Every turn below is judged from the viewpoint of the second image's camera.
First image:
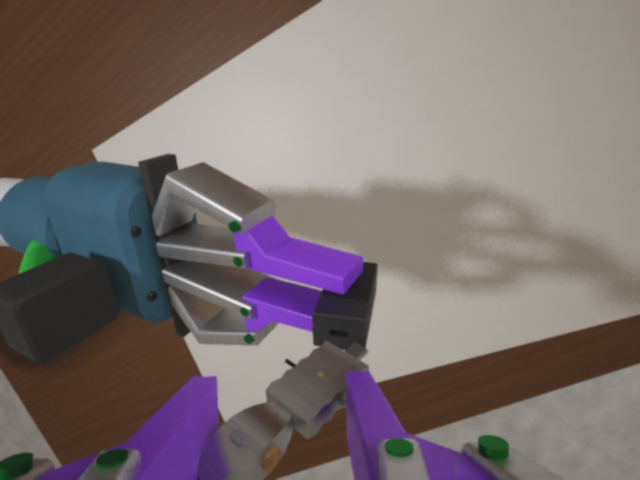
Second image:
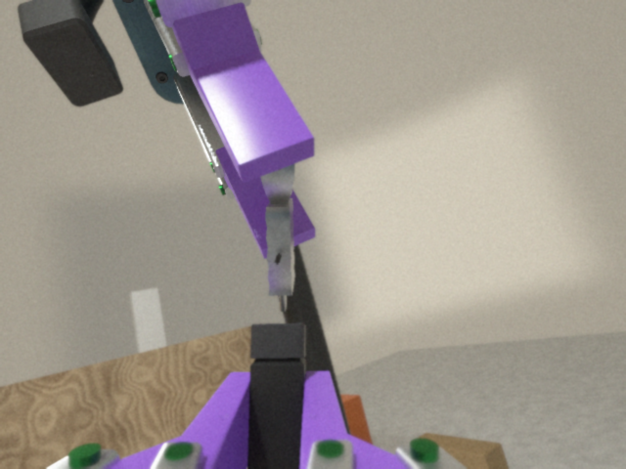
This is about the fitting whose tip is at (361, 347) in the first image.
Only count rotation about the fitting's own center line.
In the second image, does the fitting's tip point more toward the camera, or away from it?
Away
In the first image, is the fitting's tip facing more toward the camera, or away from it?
Away
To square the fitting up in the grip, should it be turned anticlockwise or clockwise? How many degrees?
0°
